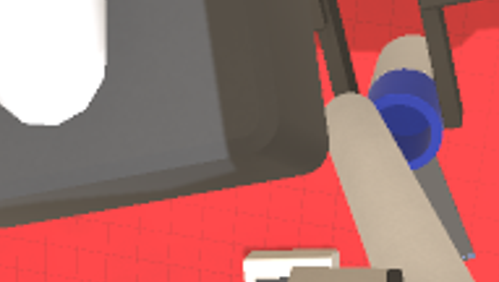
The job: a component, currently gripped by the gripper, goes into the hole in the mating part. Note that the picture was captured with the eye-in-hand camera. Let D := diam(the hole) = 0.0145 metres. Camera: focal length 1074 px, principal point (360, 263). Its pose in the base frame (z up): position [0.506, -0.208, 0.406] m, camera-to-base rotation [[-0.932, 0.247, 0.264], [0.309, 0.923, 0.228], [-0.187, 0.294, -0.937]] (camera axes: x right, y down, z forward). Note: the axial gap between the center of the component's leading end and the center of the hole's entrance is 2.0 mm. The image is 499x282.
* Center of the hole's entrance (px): (400, 134)
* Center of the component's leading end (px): (350, 121)
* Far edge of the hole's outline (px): (392, 161)
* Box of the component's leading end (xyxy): [320, 93, 379, 150]
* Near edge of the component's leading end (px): (356, 93)
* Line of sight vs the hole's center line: 23 degrees
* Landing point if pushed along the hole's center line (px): (351, 118)
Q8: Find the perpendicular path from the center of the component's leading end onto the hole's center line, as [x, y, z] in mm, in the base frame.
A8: [-9.5, 6.8, -1.6]
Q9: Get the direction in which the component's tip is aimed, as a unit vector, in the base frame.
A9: [0.27, -0.20, -0.94]
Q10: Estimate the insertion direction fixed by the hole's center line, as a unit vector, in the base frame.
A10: [0.00, -0.23, -0.97]
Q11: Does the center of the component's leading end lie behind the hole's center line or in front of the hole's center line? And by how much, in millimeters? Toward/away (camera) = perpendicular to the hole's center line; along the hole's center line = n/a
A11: 0.7 mm in front
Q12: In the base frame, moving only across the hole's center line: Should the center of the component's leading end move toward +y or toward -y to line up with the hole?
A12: +y
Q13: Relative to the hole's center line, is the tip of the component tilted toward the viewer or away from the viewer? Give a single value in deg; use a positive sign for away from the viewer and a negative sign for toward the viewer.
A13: 10
